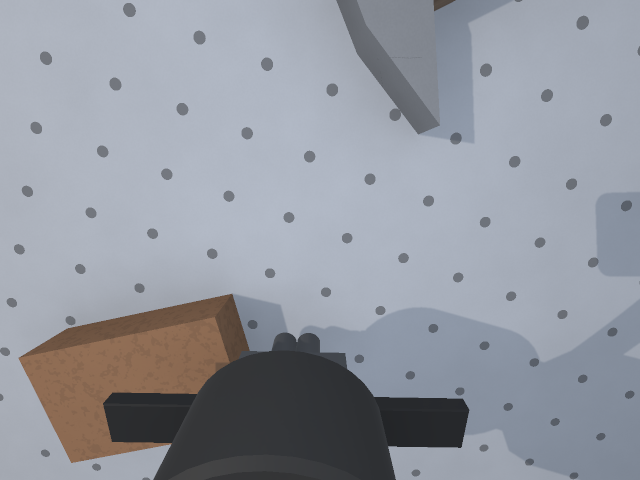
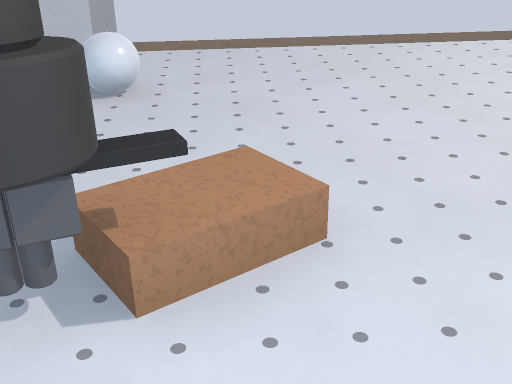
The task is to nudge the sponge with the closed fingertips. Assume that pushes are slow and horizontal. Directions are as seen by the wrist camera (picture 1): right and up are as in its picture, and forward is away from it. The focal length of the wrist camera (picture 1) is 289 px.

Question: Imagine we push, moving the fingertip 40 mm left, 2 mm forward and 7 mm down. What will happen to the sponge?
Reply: It slides along with almost no turn.
